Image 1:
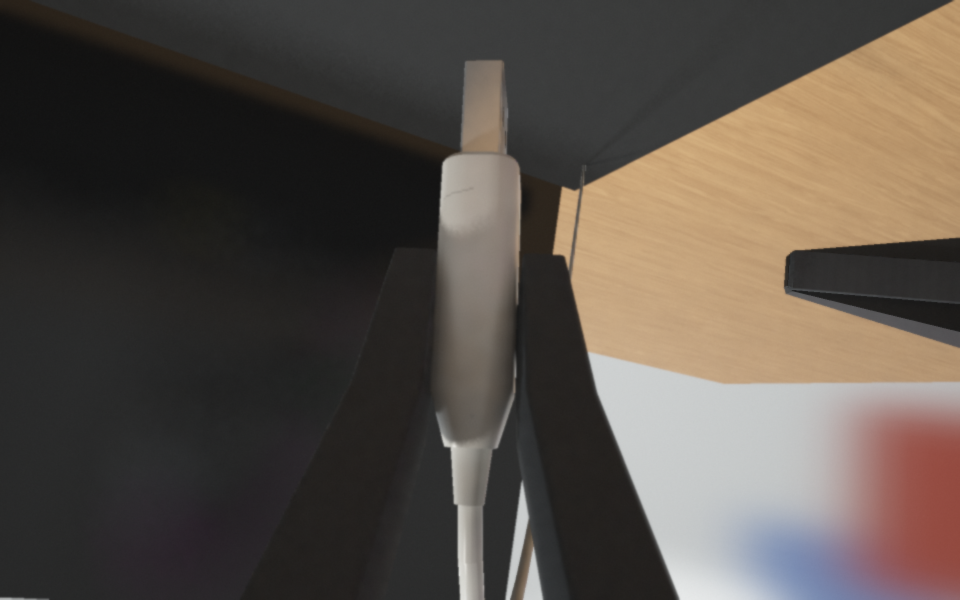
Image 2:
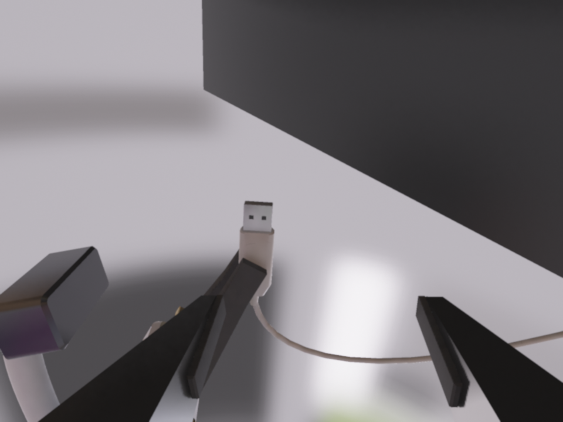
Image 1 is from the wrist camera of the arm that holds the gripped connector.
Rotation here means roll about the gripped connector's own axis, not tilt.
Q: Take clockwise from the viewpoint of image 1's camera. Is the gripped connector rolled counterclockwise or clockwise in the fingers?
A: Counterclockwise
